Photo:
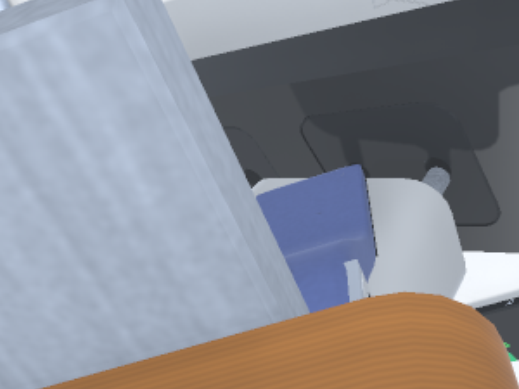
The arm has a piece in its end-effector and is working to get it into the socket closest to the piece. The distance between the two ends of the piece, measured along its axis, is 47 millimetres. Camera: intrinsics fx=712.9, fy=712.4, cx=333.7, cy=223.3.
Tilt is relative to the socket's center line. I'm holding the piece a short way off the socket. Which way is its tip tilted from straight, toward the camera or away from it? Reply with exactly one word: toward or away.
away

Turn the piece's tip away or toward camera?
toward

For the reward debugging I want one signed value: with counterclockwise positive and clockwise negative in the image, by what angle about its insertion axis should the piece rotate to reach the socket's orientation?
7°

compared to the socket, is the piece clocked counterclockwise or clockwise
clockwise
